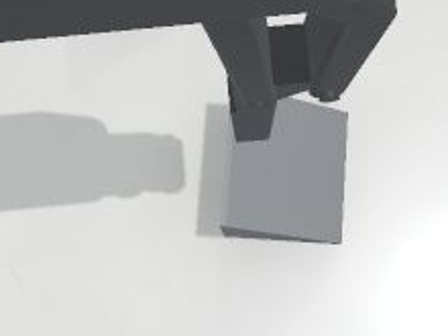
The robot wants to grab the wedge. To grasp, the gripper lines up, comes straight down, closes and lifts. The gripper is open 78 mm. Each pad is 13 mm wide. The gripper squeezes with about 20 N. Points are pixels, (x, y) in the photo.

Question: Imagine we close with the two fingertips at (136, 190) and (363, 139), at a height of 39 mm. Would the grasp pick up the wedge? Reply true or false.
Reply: false
